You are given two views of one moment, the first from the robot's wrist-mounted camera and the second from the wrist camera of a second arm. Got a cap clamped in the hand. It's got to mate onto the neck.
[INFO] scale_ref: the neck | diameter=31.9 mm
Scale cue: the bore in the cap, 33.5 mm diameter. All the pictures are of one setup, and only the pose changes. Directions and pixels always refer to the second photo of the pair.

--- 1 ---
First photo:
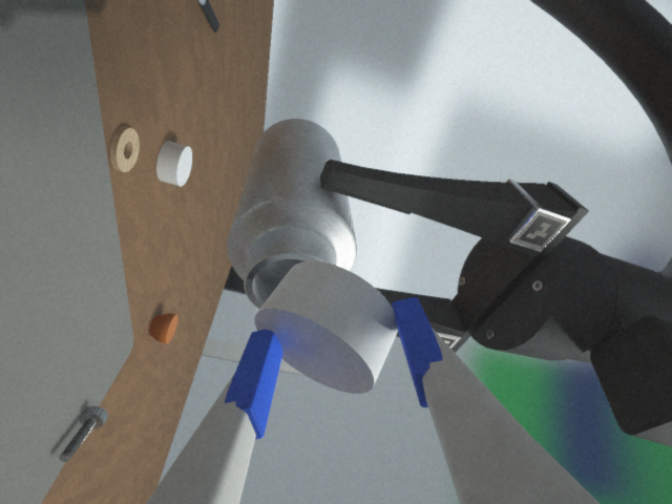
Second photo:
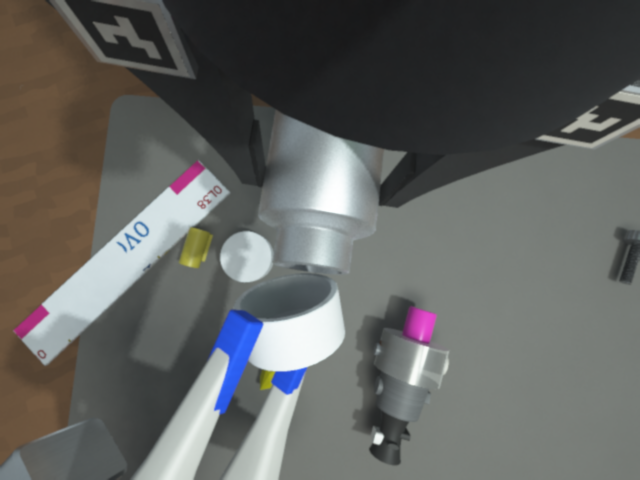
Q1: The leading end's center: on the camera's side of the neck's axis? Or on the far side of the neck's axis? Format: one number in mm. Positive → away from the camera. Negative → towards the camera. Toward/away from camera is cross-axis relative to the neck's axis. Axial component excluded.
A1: -13.9

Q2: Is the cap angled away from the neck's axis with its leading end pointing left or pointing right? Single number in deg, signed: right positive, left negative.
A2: -18
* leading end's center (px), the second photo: (285, 294)
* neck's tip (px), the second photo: (310, 269)

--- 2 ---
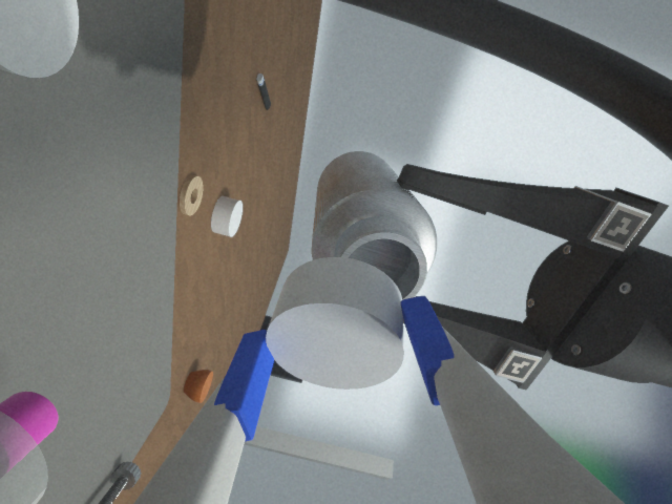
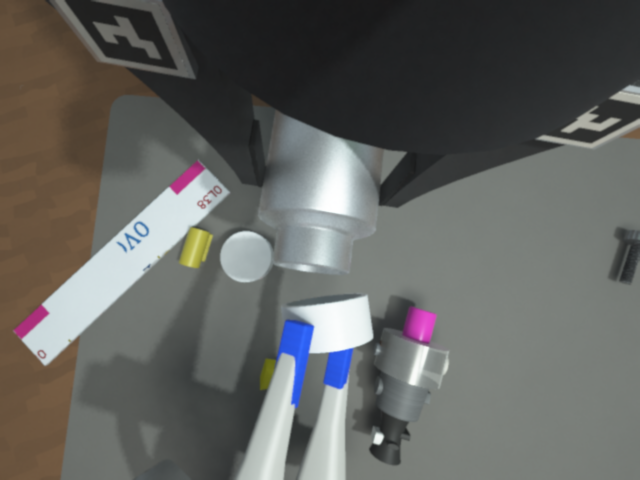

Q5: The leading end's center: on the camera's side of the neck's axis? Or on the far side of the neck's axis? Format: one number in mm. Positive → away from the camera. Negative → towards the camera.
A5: +12.6

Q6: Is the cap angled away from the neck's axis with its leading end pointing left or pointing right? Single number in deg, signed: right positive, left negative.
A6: -15
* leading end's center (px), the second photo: (324, 299)
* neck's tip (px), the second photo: (310, 269)

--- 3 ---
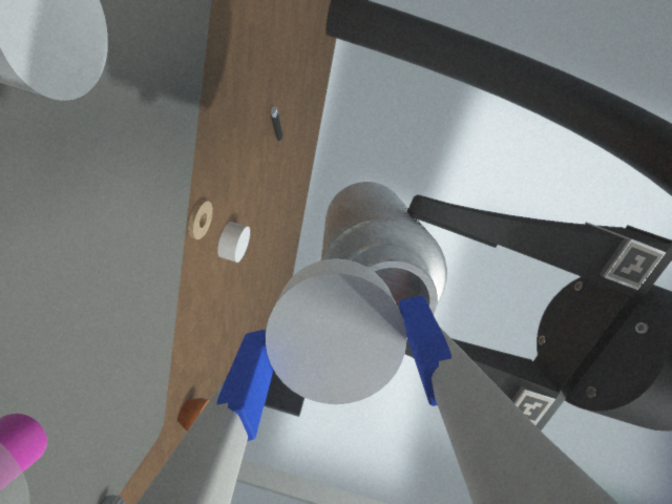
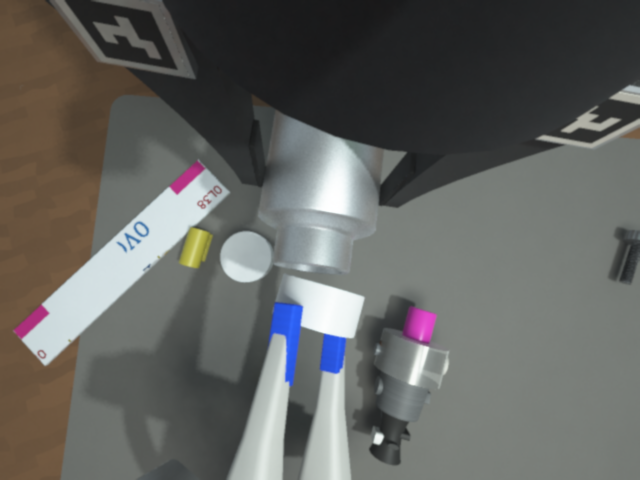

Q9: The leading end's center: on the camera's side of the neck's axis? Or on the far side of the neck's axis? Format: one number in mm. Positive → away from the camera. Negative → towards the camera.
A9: +16.9

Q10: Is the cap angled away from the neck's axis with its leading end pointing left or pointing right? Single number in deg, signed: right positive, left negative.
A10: +9
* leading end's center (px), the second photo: (324, 285)
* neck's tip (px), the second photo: (310, 269)

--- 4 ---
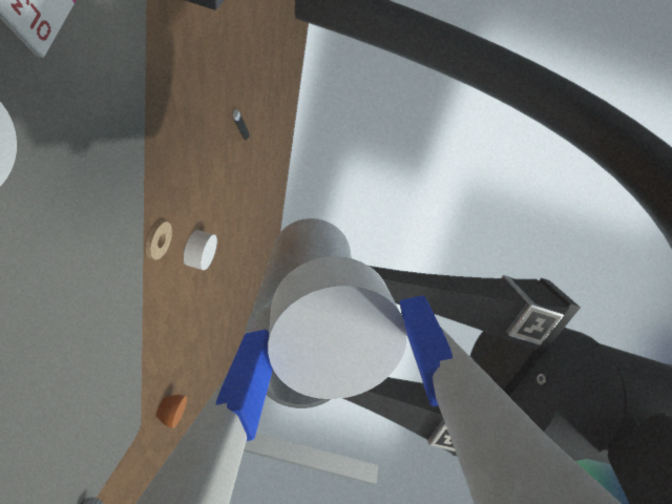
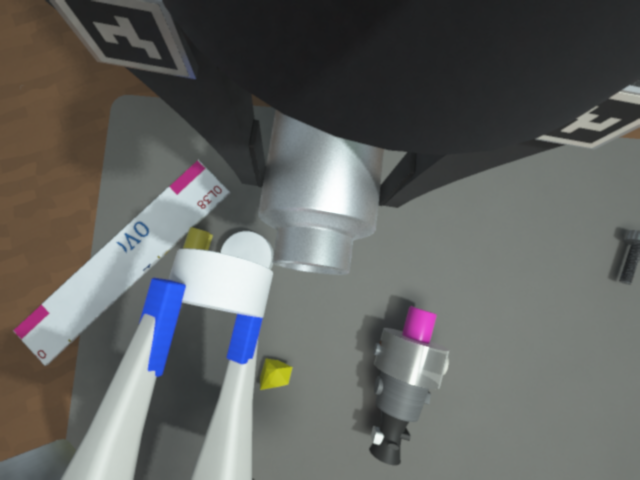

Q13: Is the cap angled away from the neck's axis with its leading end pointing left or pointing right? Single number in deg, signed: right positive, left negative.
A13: +4
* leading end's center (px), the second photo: (226, 262)
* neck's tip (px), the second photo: (310, 269)

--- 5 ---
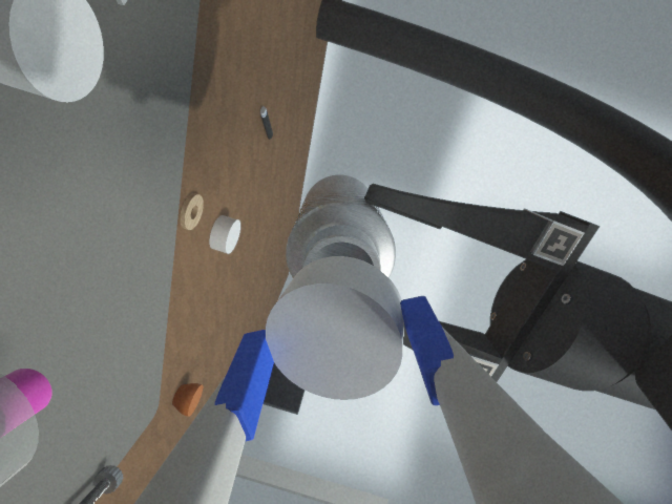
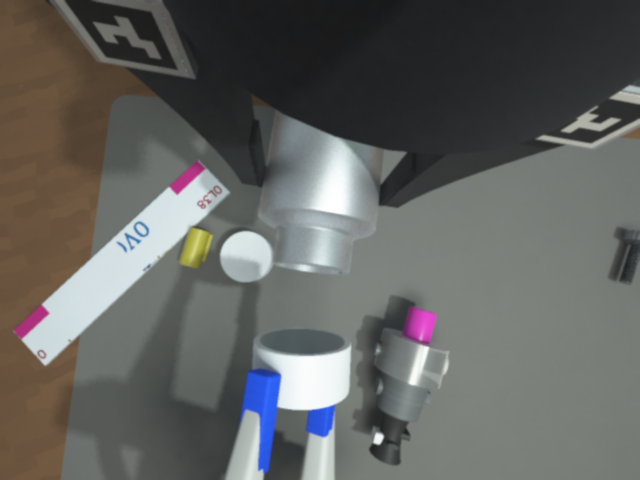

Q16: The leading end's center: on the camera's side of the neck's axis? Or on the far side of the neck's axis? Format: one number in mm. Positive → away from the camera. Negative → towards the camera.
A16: -0.3

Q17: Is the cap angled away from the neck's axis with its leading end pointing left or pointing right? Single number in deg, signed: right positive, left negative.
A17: -5
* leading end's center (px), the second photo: (302, 339)
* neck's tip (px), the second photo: (310, 269)
